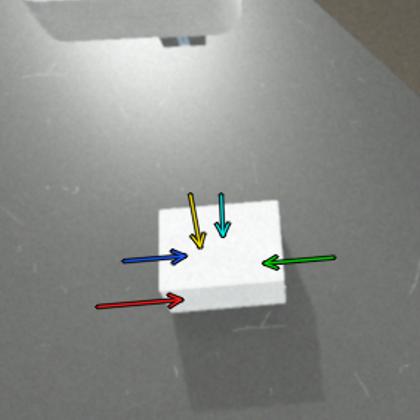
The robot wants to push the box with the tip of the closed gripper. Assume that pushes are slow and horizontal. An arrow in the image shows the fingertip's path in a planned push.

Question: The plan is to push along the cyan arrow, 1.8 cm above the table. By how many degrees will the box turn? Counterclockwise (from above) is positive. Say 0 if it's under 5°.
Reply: 0
